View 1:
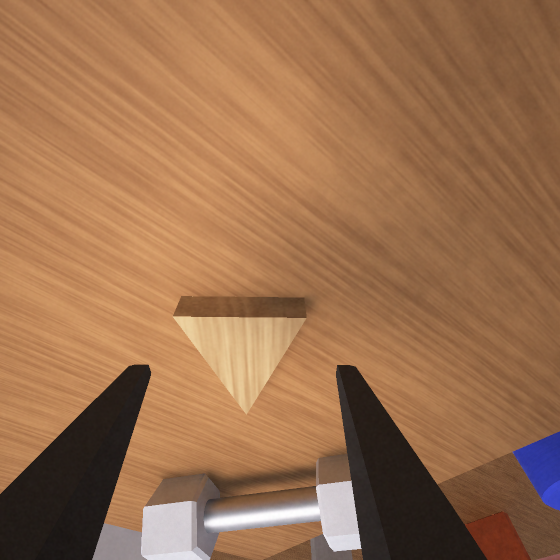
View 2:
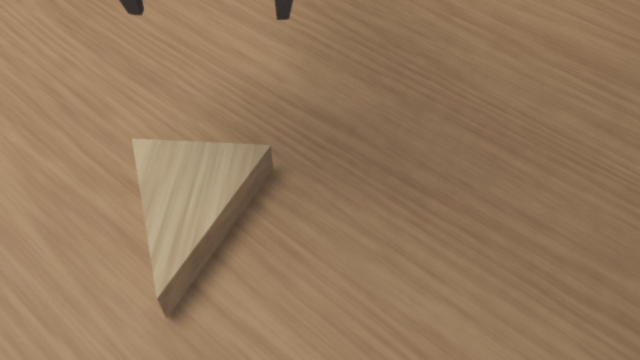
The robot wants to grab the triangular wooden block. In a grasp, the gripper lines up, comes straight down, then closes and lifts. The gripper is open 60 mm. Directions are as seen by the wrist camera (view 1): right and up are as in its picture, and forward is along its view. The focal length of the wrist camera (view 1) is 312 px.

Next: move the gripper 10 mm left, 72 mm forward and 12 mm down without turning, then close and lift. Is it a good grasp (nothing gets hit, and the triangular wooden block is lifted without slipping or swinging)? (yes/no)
no

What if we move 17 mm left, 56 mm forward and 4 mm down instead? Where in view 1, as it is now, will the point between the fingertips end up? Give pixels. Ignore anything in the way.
(222, 345)

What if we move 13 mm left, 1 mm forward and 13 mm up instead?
(203, 327)
